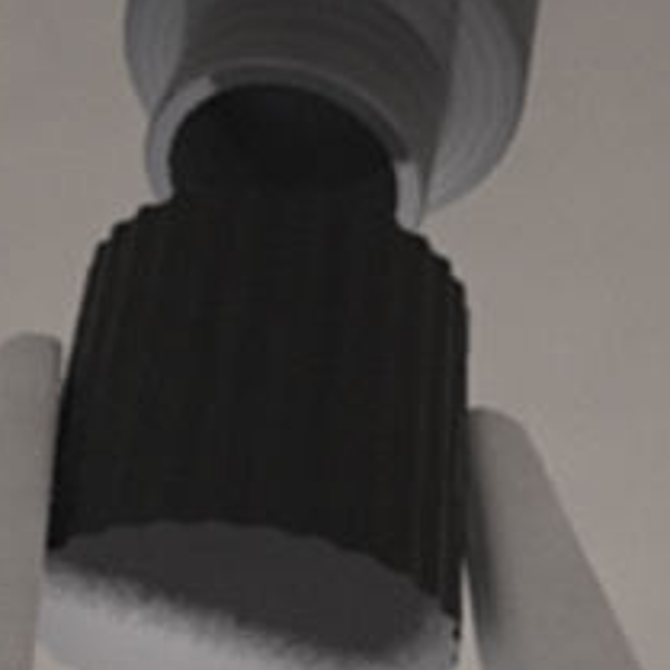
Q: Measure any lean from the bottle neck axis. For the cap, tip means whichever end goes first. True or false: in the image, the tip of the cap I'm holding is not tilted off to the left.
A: False
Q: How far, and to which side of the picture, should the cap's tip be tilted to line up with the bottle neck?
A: 9° to the right
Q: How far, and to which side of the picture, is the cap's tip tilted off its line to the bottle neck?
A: 9° to the left
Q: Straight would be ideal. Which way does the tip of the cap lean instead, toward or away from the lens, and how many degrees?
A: Toward the lens, 12°
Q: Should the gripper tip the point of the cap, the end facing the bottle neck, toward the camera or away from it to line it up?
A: Away from it
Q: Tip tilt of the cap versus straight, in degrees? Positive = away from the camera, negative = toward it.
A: -12°
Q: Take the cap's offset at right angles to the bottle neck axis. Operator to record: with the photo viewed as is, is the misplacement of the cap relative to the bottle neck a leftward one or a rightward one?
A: Rightward
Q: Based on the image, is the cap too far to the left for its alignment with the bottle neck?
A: No
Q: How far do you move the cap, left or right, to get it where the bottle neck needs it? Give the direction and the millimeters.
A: 2.5 mm left
